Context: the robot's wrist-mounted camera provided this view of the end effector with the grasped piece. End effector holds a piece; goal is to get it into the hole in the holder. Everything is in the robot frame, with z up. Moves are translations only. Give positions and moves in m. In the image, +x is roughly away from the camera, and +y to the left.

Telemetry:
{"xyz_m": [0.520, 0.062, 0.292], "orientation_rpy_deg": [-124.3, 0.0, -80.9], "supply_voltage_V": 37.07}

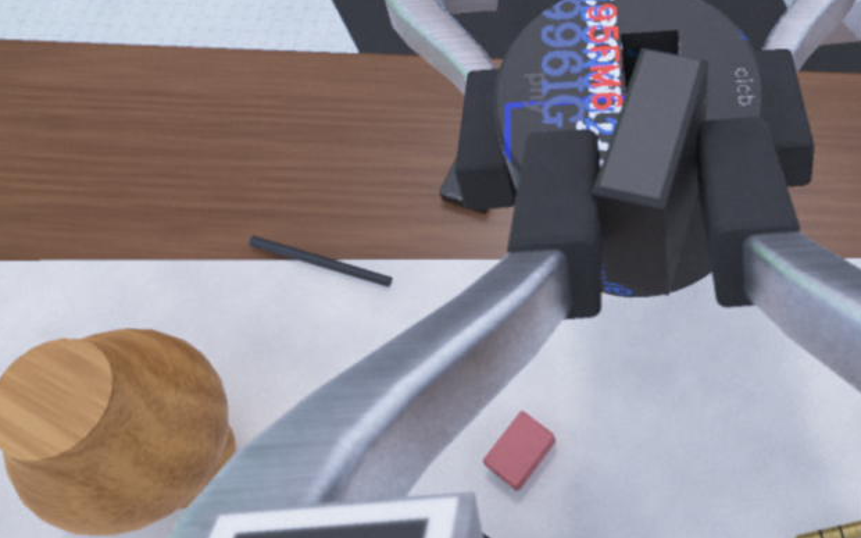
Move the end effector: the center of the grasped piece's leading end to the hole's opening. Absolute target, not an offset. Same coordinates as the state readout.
[0.542, 0.065, 0.287]
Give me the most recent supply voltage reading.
37.07 V
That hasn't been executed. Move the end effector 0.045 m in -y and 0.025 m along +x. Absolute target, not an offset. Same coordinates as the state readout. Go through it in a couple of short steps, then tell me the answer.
Now at [0.520, 0.062, 0.292]
Move by [0.025, -0.045, 0.000]
x: 0.520 + 0.025 = 0.545
y: 0.062 - 0.045 = 0.017
z: 0.292 + 0.000 = 0.292
Answer: [0.545, 0.017, 0.292]
